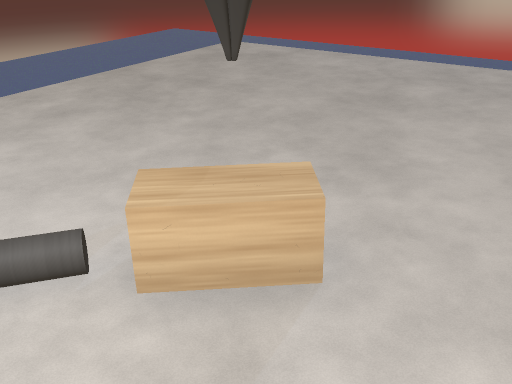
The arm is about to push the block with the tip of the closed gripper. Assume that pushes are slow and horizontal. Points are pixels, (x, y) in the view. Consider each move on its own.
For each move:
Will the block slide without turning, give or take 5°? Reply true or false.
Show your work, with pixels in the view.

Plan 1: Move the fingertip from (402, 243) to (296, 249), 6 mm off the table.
Center of mass: (227, 224)
The line of the push goes through the center of mass.
That leaves almost no lever to turn it.
Answer: true

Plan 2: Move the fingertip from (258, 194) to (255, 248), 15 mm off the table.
Center of mass: (227, 224)
Looking along the push, its line passes 14 mm left of the center of mass.
Pushing on the left turns it clockwise.
Answer: false

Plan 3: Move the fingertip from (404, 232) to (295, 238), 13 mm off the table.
Center of mass: (227, 224)
Looking along the push, its line passes 1 mm right of the center of mass.
That leaves almost no lever to turn it.
Answer: true
